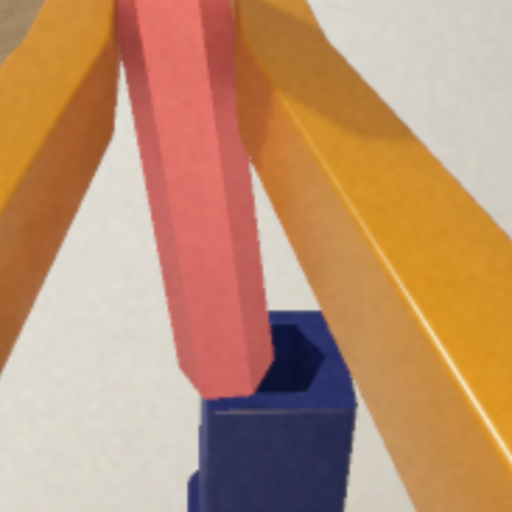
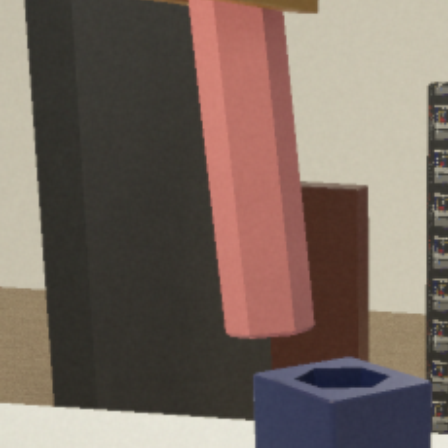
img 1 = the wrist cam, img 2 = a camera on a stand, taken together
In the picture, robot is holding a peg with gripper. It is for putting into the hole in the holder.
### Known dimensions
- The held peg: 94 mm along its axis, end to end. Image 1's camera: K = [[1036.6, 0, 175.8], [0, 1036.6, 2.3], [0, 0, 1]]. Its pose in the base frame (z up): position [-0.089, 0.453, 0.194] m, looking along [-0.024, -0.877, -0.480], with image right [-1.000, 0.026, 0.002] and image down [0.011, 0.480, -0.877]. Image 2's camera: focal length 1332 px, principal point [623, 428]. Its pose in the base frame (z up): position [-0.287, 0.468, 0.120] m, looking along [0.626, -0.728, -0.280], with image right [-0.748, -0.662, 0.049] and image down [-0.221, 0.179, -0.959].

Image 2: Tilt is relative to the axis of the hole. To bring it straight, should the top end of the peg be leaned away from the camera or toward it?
Lean it 6.1 degrees toward the camera.
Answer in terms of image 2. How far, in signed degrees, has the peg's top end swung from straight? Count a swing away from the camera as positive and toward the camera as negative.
+6.1°
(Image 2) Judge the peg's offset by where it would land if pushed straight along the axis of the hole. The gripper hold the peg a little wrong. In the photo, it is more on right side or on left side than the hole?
Left side
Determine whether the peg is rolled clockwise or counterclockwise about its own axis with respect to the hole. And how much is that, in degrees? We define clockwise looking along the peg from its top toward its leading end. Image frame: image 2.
1.5° clockwise
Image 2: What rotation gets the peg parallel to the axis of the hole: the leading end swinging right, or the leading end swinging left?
Left
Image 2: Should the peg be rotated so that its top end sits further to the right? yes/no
yes
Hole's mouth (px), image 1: [276, 357]
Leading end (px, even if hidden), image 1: [226, 366]
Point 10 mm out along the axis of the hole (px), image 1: [279, 312]
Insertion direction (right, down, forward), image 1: [0.00, 0.88, 0.48]
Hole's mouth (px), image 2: [342, 377]
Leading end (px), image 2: [271, 333]
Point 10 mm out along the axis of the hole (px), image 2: [342, 319]
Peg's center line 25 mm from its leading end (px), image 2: [255, 181]
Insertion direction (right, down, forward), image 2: [-0.05, 0.96, 0.28]
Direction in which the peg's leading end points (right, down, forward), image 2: [0.05, 0.98, 0.20]
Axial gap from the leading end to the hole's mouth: 7 mm
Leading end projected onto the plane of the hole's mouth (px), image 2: [272, 374]
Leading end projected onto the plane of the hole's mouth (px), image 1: [225, 399]
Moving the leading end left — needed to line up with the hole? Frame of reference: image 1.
No
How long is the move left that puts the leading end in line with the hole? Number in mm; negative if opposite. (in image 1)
-8
